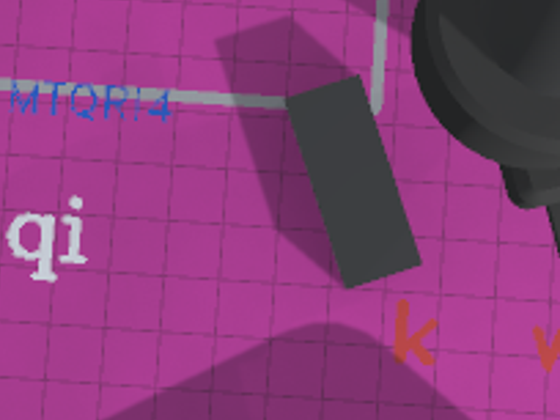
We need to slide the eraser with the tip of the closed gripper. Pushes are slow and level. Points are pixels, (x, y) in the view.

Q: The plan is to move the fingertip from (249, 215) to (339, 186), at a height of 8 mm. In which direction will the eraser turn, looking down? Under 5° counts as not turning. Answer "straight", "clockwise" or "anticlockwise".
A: straight
